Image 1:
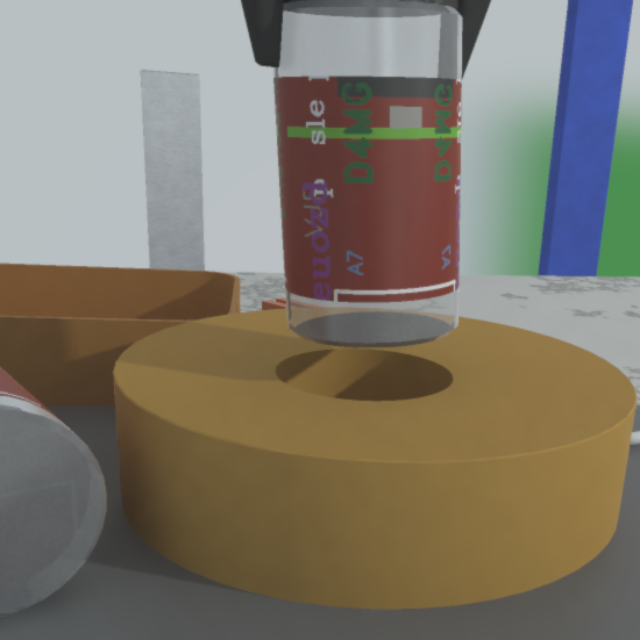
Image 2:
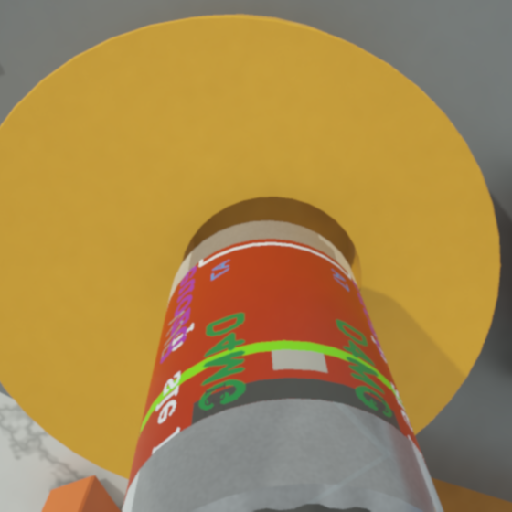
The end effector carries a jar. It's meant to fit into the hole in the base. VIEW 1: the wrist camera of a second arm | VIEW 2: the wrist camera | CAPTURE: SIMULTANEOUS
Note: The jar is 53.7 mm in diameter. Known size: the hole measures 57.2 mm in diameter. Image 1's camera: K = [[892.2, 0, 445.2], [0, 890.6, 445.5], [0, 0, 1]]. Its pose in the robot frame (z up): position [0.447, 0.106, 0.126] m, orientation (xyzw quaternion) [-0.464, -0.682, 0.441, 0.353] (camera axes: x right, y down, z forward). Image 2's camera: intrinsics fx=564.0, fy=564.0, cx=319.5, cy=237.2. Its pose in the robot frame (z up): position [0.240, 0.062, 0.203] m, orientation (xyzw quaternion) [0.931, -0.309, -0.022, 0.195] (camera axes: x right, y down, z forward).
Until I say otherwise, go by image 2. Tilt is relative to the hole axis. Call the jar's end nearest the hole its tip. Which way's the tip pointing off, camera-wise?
Toward the camera.
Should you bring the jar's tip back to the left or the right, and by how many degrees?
The right, 2.8°
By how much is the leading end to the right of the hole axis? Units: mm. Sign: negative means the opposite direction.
-2
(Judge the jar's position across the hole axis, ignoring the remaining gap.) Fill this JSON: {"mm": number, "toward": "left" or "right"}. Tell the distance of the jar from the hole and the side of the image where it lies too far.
{"mm": 2, "toward": "left"}
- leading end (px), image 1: (373, 328)
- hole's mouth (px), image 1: (365, 372)
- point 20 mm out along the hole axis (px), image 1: (367, 311)
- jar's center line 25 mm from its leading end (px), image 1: (371, 248)
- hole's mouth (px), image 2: (272, 282)
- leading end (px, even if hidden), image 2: (265, 303)
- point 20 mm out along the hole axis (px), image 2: (272, 314)
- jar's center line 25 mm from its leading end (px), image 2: (269, 354)
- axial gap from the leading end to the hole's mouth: 15 mm
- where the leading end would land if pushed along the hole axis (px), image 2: (265, 280)
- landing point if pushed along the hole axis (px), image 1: (371, 372)
